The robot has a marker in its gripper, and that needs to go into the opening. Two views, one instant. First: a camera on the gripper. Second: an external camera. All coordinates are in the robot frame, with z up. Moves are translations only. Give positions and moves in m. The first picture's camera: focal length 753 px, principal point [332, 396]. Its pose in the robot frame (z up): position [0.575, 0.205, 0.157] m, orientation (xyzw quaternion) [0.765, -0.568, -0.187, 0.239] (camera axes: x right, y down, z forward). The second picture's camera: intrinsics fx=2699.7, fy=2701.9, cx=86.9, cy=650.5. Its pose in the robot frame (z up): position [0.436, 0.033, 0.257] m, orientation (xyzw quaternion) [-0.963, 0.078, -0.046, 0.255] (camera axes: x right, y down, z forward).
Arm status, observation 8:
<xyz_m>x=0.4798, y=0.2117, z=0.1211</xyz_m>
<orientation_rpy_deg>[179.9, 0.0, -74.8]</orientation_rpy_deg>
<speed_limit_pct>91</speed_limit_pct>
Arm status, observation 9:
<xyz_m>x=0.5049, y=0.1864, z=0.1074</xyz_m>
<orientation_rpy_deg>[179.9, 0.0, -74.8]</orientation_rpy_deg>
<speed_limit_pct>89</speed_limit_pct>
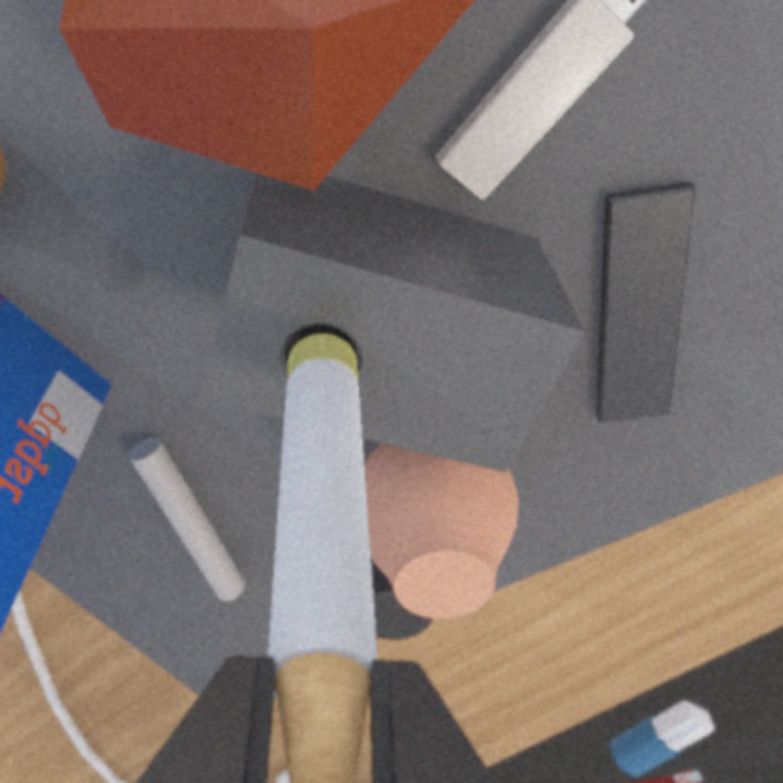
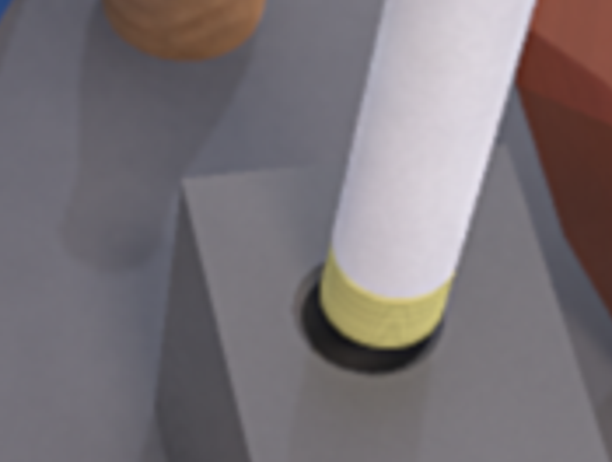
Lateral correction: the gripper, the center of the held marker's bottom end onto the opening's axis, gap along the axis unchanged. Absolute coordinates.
x=0.5039, y=0.1865, z=0.1074
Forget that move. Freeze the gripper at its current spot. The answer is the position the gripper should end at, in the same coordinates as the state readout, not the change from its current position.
x=0.5049, y=0.1864, z=0.1074
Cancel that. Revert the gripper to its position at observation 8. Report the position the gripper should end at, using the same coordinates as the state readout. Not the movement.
x=0.4798, y=0.2117, z=0.1211
